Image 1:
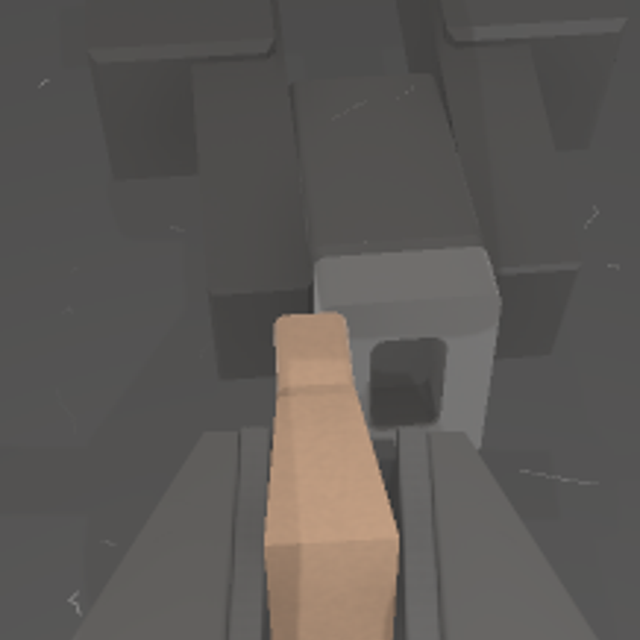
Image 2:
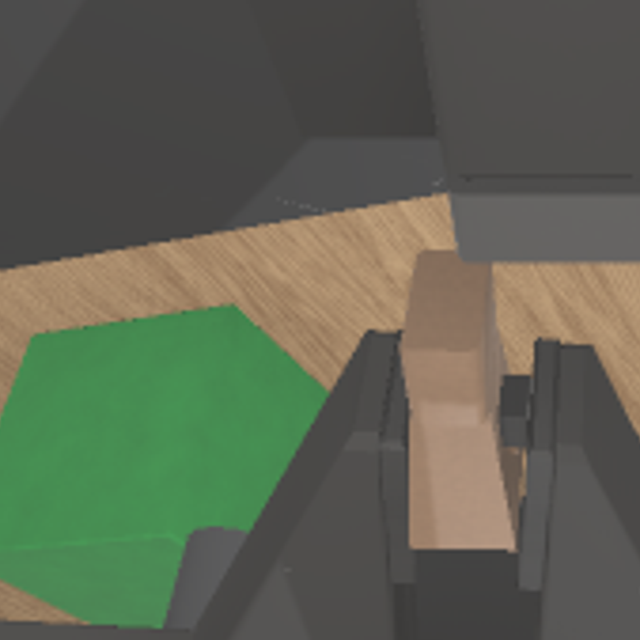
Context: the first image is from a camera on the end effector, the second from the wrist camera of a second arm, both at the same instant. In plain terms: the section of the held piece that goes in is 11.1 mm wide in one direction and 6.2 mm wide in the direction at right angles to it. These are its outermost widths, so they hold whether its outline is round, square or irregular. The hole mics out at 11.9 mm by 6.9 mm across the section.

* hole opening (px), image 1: (406, 386)
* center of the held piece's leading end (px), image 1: (310, 360)
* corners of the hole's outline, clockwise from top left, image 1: (373, 343), (445, 338), (437, 425), (370, 430)
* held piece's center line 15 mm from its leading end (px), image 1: (322, 486)
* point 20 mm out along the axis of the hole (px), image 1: (439, 545)
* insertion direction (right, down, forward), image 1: [-0.11, -0.79, 0.60]
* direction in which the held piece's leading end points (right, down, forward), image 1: [-0.07, -0.79, 0.62]
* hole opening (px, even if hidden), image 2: (574, 164)
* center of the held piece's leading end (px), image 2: (446, 298)
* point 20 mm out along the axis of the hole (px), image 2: (583, 325)
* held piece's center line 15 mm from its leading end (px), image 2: (461, 414)
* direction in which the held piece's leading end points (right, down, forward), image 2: [0.02, -0.69, -0.72]
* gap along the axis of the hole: 5 mm
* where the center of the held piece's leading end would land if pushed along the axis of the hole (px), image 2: (438, 250)
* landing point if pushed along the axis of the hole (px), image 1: (305, 319)
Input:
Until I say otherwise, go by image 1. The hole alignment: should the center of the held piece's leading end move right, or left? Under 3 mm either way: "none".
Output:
right
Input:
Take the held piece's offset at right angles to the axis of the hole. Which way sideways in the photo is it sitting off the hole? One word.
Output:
left
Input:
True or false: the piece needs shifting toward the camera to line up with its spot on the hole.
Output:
False
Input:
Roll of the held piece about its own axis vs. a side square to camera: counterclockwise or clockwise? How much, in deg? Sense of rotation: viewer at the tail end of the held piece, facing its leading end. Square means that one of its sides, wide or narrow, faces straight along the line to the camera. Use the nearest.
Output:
2.8 degrees clockwise
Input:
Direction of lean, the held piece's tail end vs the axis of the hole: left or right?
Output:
left
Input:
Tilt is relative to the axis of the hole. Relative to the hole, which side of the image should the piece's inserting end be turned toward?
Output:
Left
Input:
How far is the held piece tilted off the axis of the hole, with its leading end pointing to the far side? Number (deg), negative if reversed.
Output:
1.0
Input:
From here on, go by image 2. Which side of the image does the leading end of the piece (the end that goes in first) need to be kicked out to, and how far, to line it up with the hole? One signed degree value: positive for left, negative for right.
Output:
2.0°
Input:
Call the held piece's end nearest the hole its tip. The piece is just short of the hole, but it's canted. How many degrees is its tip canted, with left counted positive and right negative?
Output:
-2.0°
